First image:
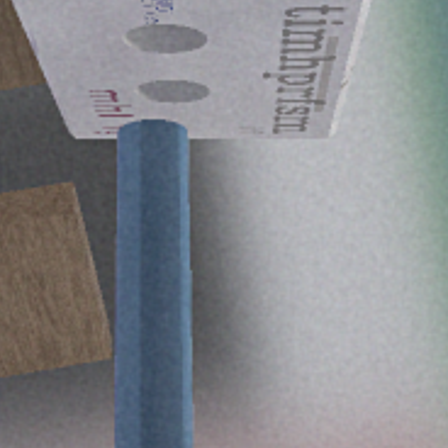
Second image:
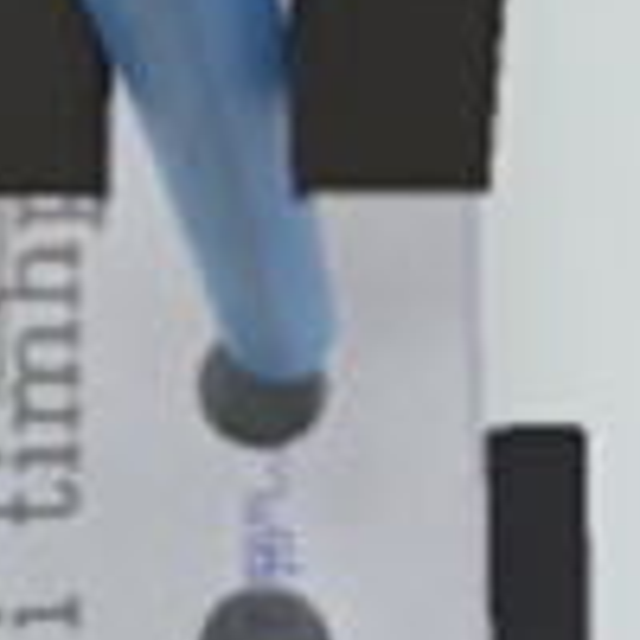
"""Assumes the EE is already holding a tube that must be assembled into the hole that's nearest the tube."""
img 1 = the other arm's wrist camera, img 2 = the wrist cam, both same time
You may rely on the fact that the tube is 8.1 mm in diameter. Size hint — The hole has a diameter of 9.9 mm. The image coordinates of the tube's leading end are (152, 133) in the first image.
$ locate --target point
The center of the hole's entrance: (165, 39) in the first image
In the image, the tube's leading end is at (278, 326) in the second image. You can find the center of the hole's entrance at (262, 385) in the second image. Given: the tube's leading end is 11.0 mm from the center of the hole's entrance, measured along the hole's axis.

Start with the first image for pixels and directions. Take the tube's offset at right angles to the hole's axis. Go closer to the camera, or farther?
Closer.
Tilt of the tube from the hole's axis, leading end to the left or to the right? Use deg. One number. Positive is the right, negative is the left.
-1.4
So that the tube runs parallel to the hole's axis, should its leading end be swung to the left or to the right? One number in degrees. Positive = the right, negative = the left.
+1.4
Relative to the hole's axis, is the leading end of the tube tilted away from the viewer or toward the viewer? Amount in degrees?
7.6° away
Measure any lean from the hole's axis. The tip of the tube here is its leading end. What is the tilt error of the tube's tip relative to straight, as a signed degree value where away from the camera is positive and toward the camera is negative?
+7.6°
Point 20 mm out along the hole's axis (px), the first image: (162, 207)
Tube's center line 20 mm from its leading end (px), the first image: (153, 304)
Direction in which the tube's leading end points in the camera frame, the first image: [-0.04, -0.88, 0.47]
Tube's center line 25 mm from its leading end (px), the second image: (262, 267)
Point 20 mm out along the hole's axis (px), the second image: (258, 310)
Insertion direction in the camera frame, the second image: [-0.03, 0.21, 0.98]
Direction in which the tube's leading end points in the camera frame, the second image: [0.00, 0.08, 1.00]
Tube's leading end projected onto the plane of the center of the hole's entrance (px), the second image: (280, 366)
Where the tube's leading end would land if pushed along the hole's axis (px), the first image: (154, 43)
